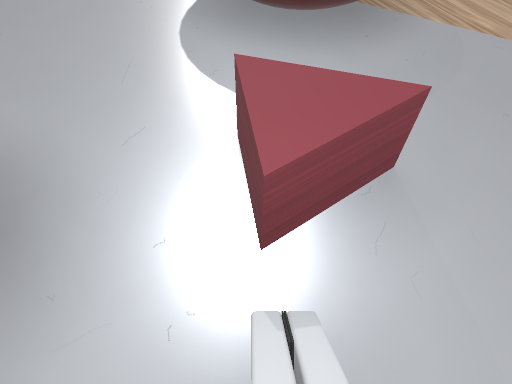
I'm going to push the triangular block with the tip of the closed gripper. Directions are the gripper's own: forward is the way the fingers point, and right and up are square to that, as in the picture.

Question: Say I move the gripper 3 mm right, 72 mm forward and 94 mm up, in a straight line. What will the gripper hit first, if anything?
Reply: The triangular block
